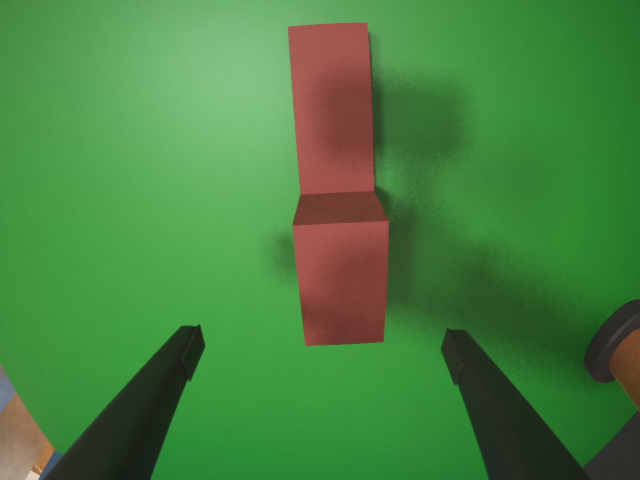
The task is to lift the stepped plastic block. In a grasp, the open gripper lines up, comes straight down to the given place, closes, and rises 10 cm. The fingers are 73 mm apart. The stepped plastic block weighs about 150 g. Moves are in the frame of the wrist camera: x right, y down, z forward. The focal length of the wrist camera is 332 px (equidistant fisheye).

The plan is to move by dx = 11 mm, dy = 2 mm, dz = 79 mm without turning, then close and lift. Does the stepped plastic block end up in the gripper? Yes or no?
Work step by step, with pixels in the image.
Open fingertips: (273, 299) and (410, 300)
Their height above the table: 24 mm
Way in: clear.
The fingers overlap it by 33 mm from their tips.
Width at the pads: 34 mm
Once gripped, the pads press on it head-on.
Weight: about 150 g
Center of mass: (338, 214), 48 mm horizontally from the middle of where it's gripped
The pads can hold that.
Answer: Yes
